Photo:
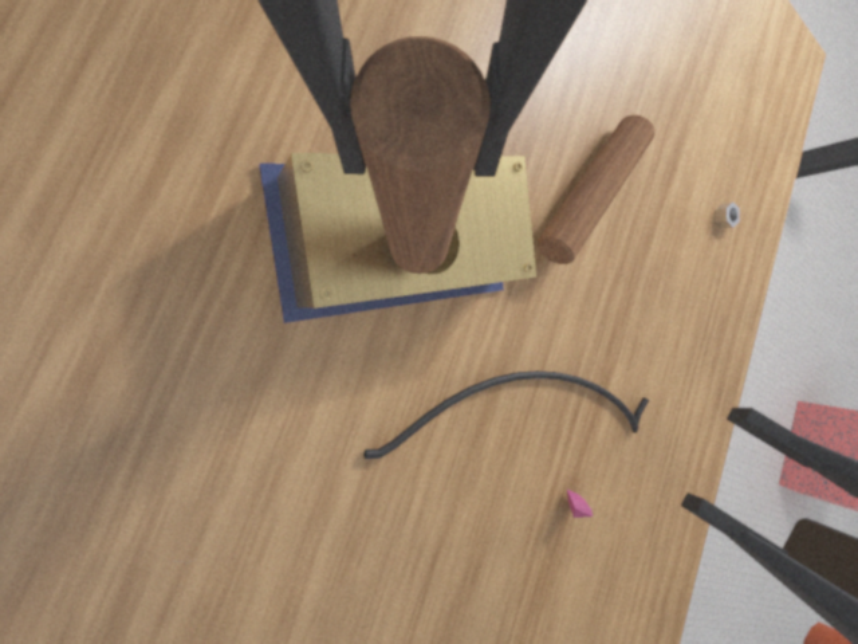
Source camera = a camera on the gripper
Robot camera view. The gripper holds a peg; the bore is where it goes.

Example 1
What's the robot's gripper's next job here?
Swing the peg's back end 13° down in the image and 23° away from the camera, pivoting on its tip. Move the peg 10.2 mm away from the camera. Then guide it straight in.
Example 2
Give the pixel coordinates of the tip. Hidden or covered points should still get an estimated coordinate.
[419, 246]
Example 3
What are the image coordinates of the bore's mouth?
[431, 241]
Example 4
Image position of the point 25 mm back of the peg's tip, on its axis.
[419, 232]
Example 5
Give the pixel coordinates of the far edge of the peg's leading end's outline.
[441, 237]
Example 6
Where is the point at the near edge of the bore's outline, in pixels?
[402, 249]
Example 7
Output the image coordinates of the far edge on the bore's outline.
[458, 234]
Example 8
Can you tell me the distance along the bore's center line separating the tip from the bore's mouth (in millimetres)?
6.0 mm
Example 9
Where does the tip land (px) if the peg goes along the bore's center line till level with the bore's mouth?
[413, 247]
